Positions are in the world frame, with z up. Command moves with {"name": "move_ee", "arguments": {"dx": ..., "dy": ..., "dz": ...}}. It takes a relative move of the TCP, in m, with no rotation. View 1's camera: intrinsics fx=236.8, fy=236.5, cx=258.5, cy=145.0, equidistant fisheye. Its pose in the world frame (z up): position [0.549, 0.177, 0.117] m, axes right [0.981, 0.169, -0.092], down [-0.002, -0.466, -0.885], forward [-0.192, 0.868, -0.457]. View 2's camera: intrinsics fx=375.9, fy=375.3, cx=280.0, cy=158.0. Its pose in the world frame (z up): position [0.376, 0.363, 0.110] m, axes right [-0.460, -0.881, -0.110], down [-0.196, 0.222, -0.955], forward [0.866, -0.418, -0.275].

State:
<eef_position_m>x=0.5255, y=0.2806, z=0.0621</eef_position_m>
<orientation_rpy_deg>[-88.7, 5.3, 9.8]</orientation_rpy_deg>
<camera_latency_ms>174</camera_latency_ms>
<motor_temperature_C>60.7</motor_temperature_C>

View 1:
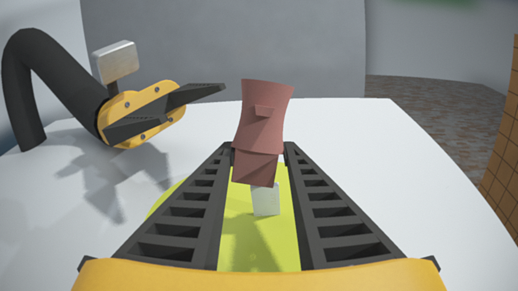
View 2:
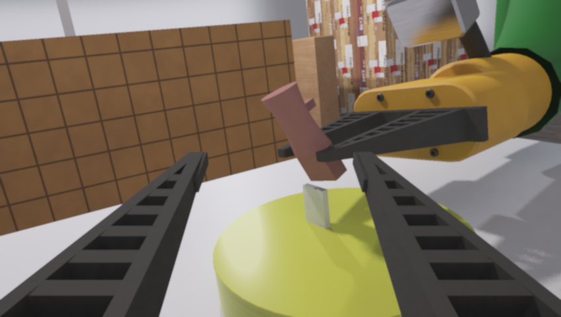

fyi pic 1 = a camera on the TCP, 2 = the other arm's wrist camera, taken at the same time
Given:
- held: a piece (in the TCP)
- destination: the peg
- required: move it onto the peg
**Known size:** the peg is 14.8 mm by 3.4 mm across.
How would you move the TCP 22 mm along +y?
{"name": "move_ee", "arguments": {"dx": 0.0000, "dy": 0.0220, "dz": 0.0000}}

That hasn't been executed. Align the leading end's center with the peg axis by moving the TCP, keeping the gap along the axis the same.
{"name": "move_ee", "arguments": {"dx": 0.0047, "dy": 0.0057, "dz": 0.0000}}
